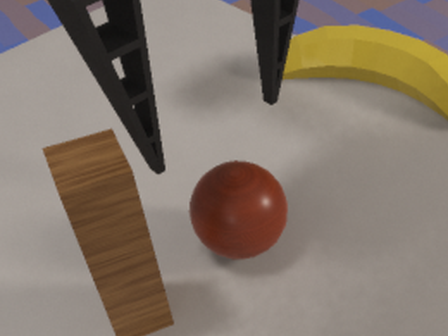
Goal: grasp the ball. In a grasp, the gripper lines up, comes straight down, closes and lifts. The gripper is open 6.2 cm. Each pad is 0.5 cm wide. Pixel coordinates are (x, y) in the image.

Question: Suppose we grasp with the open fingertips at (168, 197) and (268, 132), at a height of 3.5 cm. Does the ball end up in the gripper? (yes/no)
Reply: no
